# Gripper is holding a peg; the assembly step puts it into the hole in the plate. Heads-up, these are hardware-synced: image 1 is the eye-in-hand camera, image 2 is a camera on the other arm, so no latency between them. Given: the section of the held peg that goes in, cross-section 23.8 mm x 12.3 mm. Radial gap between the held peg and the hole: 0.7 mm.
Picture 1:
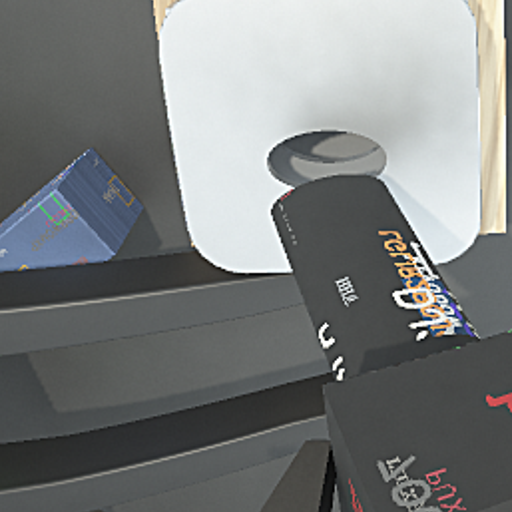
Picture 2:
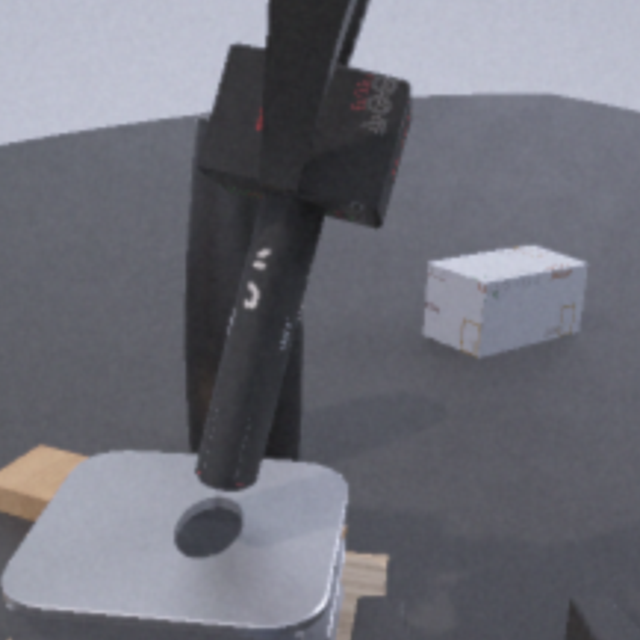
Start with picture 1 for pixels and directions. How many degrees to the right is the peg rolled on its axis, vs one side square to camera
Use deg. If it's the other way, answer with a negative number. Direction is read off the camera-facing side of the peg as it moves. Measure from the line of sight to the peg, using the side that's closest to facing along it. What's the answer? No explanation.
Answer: 17
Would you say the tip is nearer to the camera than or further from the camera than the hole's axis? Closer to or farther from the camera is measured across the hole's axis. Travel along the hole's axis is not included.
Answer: Further
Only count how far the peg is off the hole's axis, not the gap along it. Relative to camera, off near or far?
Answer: Far
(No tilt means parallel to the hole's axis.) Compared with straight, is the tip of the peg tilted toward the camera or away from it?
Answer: The tip is tilted 7° toward the camera.
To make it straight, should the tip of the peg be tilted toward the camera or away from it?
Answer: The tip should be tilted 7° away from the camera.
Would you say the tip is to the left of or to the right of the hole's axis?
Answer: Right
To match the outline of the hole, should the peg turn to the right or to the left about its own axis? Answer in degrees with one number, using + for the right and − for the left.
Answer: -1
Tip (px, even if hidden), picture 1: [328, 198]
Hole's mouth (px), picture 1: [326, 161]
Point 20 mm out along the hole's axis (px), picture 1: [318, 205]
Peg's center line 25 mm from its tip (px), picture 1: [368, 280]
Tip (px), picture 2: [224, 481]
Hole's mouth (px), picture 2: [209, 526]
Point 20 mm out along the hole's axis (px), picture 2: [206, 438]
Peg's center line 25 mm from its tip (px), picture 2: [254, 359]
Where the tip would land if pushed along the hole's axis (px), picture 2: [225, 525]
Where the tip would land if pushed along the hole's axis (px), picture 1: [331, 176]
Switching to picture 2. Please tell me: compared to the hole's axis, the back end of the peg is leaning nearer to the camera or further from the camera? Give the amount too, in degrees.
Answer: 16° further
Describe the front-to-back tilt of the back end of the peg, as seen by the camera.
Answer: Leaning away from the camera
